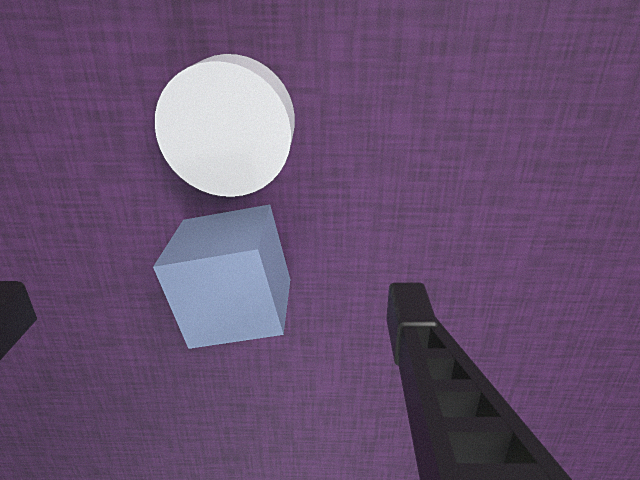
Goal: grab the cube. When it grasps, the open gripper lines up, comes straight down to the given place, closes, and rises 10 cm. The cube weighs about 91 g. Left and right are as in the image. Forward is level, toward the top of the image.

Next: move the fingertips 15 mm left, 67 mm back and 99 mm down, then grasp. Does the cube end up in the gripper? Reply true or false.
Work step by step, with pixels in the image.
Open fingertips: [150, 293] and [326, 294]
Their height above the table: 17 mm
Way in: clear.
The fingers overlap it by 29 mm from their tips.
Width at the pads: 48 mm
Once gripped, the pads press on it about 5° from head-on.
Weight: about 91 g
Center of mass: [230, 274], 18 mm horizontally from the middle of where it's gripped
The pads can hold that.
Answer: true

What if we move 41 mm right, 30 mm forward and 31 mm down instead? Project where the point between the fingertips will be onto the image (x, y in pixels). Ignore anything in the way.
[364, 153]

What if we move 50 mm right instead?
[403, 302]

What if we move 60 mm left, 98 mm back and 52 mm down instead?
[129, 407]

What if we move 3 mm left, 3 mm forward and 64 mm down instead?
[239, 195]

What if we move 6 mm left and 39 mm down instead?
[217, 232]

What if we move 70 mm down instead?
[249, 195]

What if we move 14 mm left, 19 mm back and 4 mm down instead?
[172, 348]

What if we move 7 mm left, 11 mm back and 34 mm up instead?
[141, 444]
